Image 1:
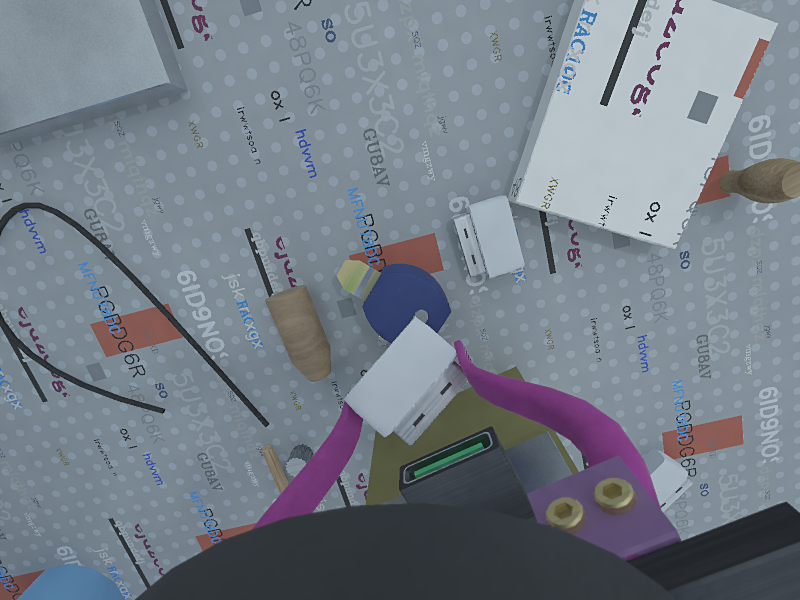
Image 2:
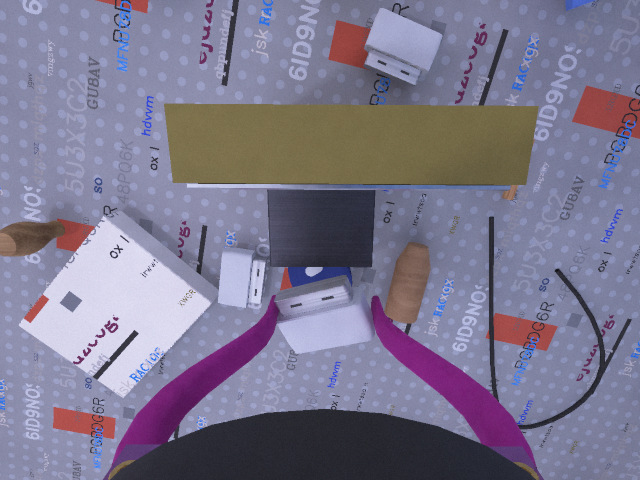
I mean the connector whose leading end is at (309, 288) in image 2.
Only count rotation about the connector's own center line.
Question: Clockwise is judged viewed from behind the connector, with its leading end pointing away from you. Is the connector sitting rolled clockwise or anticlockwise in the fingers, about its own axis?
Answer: Anticlockwise

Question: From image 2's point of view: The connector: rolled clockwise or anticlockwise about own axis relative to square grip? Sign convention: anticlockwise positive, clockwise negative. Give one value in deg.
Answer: -9

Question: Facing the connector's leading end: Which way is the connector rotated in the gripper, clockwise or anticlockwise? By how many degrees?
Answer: 9° clockwise

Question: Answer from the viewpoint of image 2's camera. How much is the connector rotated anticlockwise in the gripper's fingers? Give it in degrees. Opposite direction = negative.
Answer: -9
